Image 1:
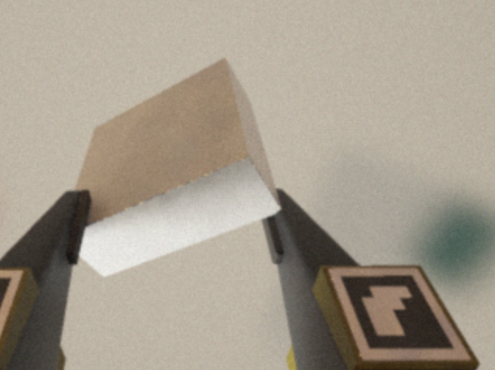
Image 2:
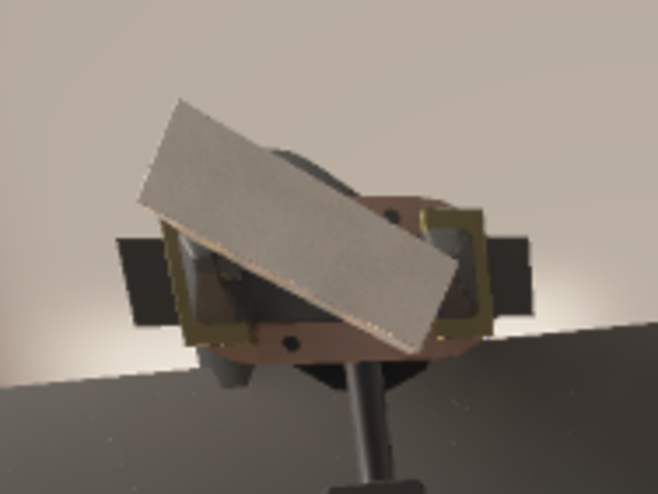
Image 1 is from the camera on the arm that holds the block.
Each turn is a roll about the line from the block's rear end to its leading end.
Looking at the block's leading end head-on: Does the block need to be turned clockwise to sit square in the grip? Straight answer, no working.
no
